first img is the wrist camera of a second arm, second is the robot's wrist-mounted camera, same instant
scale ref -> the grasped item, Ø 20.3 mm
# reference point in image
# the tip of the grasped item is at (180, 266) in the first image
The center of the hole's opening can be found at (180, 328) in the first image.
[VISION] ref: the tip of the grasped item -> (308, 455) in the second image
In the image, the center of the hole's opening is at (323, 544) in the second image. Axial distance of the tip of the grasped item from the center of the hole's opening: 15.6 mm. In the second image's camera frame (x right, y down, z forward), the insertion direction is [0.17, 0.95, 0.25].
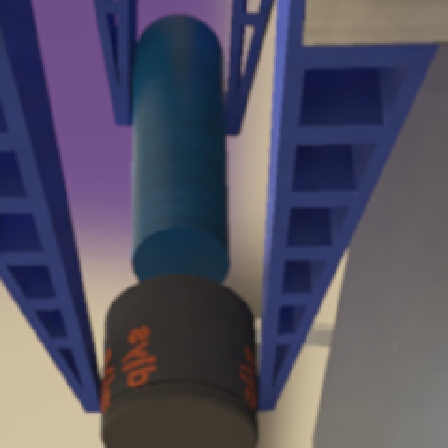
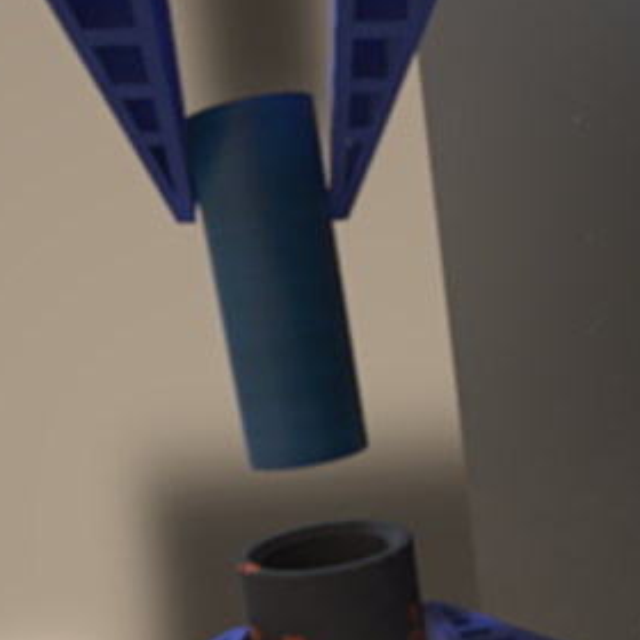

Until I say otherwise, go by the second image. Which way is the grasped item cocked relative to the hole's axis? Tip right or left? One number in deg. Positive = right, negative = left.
+1
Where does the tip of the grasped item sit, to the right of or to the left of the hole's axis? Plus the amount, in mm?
0 mm
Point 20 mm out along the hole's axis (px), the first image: (181, 245)
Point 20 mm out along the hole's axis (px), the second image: (304, 429)
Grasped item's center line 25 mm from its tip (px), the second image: (282, 303)
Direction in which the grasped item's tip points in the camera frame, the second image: [0.18, 0.95, 0.25]
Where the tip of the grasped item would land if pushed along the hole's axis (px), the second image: (322, 543)
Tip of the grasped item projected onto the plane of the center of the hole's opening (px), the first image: (180, 331)
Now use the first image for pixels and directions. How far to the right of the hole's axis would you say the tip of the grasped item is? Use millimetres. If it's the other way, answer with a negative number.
0
